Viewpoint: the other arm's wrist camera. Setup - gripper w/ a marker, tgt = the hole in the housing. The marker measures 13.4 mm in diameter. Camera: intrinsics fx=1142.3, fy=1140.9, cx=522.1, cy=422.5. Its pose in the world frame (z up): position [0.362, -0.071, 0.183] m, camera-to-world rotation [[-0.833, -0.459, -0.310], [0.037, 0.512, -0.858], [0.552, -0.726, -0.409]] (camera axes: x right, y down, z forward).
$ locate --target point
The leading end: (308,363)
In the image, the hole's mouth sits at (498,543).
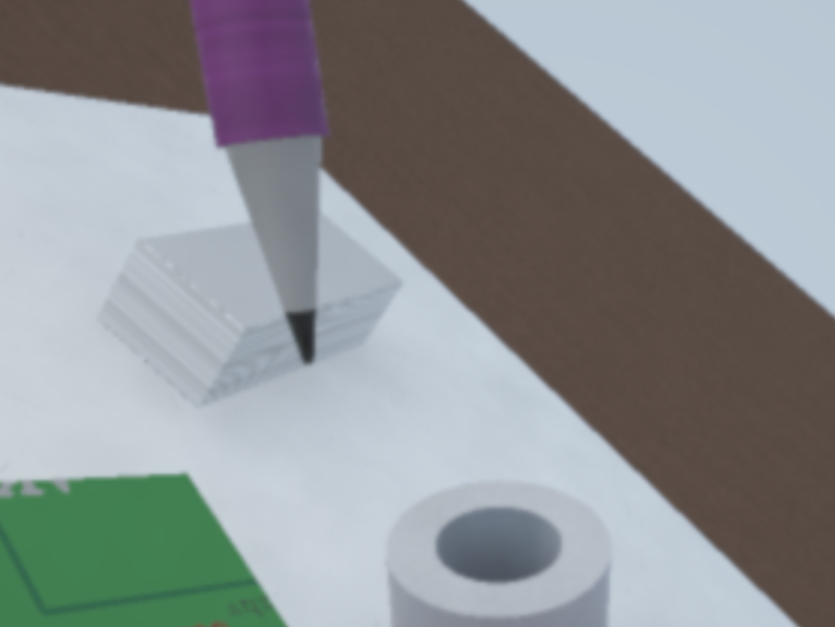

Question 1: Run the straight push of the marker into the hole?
Not yet. Tilt the marker's back end 4.5 deg right and 19.0 deg closer to the camera, pivoting on its leading end. Shift the marker 20.8 mm right and 25.6 mm closer to the camera. Then push it straight in.
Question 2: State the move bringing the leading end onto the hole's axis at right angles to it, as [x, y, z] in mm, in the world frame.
[-19.2, 23.7, 12.8]
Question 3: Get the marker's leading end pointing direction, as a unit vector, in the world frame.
[-0.61, 0.32, -0.73]
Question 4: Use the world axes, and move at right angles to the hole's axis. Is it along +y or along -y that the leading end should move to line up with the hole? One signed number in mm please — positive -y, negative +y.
-23.7
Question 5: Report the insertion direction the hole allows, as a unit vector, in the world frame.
[-0.55, 0.00, -0.83]
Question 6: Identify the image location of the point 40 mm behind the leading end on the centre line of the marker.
(254,28)
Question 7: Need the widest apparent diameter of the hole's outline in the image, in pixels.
127 px
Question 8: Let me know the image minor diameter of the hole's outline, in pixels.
76 px
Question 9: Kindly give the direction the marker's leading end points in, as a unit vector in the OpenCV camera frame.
[0.12, 0.97, 0.22]
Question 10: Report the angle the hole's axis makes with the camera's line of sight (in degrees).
53.2 deg
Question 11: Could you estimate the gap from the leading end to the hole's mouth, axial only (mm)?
10.8 mm
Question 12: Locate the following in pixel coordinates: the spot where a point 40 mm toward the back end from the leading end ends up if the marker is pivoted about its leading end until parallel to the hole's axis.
(272,31)
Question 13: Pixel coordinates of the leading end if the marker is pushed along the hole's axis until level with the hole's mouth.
(317,437)
